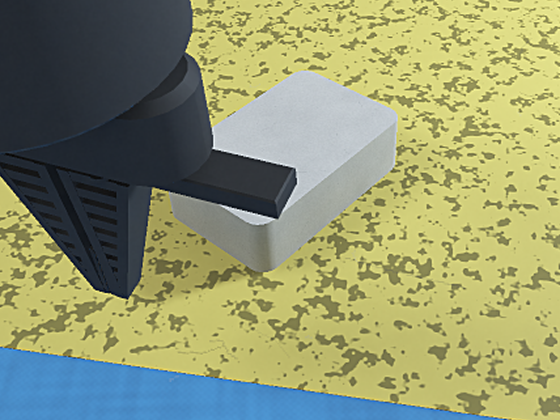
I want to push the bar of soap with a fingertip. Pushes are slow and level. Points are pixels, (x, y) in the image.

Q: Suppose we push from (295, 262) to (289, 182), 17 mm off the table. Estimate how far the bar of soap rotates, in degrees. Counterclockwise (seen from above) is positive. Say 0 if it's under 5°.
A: -16
